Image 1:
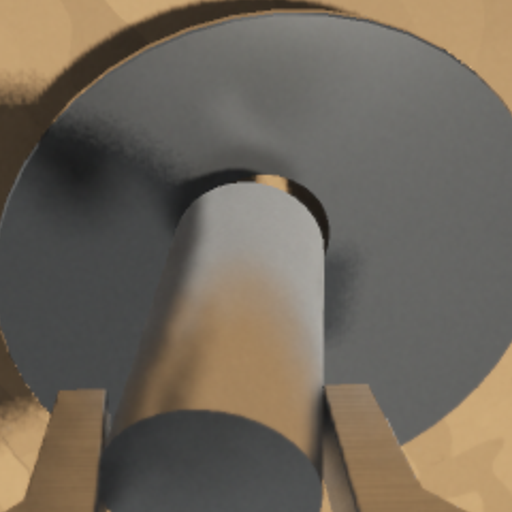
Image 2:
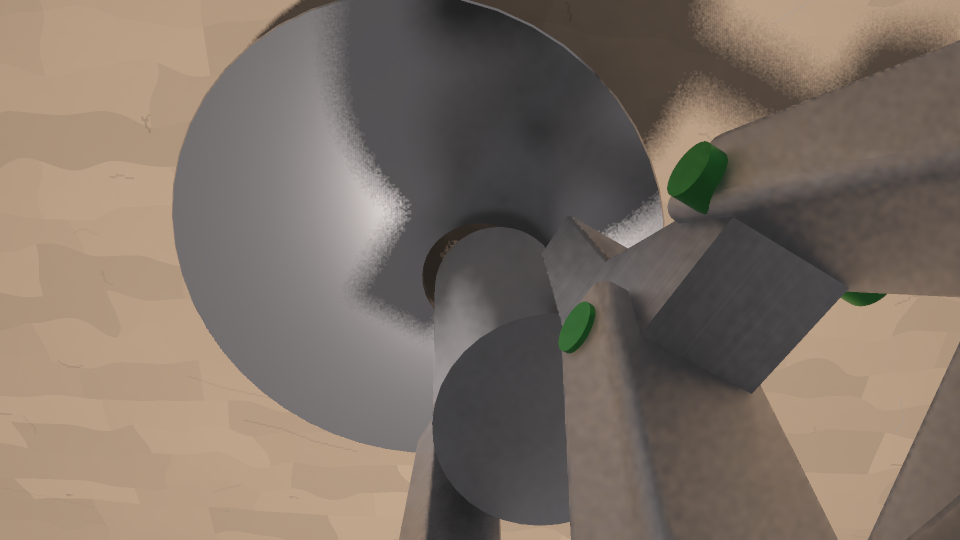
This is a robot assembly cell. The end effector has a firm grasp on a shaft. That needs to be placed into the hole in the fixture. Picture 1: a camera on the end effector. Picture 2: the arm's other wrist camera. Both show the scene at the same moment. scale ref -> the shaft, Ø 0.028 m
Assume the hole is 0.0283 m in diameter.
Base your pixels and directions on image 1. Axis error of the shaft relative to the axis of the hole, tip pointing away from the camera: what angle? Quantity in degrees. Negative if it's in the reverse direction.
4

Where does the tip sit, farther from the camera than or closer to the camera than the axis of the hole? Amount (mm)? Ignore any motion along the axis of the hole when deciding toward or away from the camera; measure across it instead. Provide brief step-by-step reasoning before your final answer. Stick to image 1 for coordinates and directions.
Image 1: tip at (248, 252), hole at (258, 242)
Image 2: tip at (497, 289), hole at (481, 279)
Let g be the gap along the axis, d the offset away from image 1's camera, and s the offset to the right in image 1
s ≈ -2.5 mm
In image 1 it looks 1.3 mm out along the axis: 0.52 g + 0.86 d + 0.01 s = 1.3
In image 2 it looks 3.8 mm across the axis (right is positive): -0.99 d - 0.16 s = 3.8
Solving: g = 8.2 mm, d = -3.4 mm
=> 3.4 mm closer

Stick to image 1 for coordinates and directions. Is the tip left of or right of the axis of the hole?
Left

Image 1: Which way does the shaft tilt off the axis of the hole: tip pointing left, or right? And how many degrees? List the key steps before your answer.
Tip at (248, 252)
50 mm back along its center line: (217, 439)
If it were straight, that would be at (295, 443)
The difference has a component of 74.0 px left
At about 7.44 px/mm, that's 74.0 / 7.44 = 9.9 mm
Its rear end leans asin(9.9 / 50) = 11° that way, so its tip points right
=> 11 deg right

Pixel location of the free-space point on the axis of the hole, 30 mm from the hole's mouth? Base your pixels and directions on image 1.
(284, 332)

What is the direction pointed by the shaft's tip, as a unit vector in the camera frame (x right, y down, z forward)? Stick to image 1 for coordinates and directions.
[0.12, -0.62, 0.78]

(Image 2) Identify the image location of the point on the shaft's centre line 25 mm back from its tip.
(512, 326)

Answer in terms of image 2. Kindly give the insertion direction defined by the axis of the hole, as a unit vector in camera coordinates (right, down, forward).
[0.04, -0.41, 0.91]

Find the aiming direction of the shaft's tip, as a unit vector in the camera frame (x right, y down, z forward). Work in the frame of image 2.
[-0.07, -0.24, 0.97]

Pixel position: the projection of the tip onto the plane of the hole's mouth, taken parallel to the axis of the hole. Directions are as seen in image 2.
(498, 273)

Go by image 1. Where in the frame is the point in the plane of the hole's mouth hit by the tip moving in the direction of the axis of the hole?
(242, 230)

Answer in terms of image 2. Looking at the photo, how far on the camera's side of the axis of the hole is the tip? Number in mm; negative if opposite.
1.8
